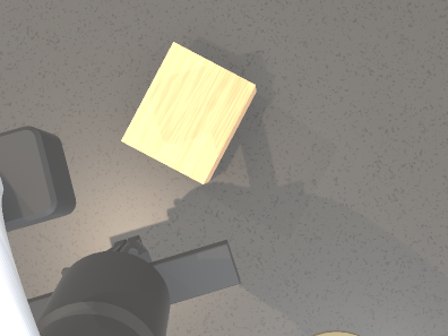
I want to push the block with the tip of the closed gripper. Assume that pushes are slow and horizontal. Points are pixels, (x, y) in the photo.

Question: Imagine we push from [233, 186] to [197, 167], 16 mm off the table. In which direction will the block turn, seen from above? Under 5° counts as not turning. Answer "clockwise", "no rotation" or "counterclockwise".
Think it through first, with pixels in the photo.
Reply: In the photo, it goes mostly left.
The center of mass is at [192, 115].
The push's line passes below the center of mass.
Pushing left, below the center of mass, turns it clockwise.
Answer: clockwise
